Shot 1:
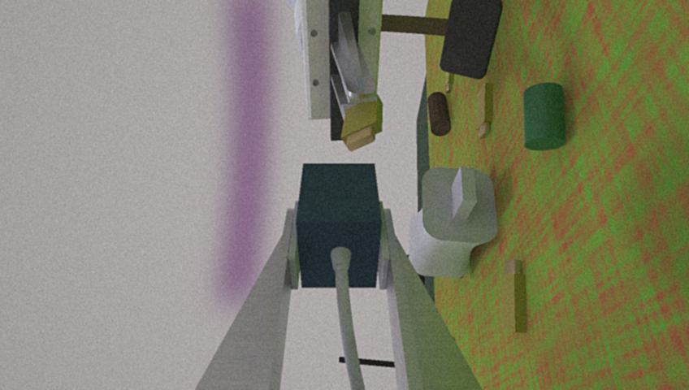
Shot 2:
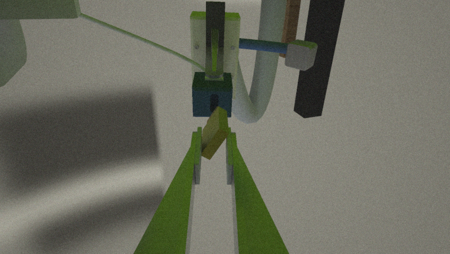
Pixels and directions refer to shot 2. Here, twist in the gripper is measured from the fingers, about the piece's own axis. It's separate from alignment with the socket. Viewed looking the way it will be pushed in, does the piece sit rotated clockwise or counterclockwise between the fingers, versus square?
clockwise
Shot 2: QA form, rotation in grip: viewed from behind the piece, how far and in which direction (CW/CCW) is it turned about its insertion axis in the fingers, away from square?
31° CW
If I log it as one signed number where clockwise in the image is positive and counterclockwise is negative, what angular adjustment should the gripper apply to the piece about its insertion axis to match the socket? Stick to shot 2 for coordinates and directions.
-31°
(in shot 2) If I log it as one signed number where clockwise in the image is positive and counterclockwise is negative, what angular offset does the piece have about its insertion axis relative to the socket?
31°
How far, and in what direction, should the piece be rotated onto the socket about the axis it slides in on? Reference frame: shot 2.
31 degrees counterclockwise
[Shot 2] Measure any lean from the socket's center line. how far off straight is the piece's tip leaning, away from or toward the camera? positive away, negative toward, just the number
+6°
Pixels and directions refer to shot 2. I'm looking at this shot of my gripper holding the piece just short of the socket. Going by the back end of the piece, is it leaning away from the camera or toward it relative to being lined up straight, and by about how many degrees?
Toward the camera, 6°
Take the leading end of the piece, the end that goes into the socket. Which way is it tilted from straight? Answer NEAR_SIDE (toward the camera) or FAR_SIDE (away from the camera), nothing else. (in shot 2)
FAR_SIDE
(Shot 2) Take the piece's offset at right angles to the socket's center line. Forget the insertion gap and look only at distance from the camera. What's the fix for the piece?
Move it away from the camera.
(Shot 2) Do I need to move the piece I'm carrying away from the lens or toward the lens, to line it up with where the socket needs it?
I need to move it away from the lens.
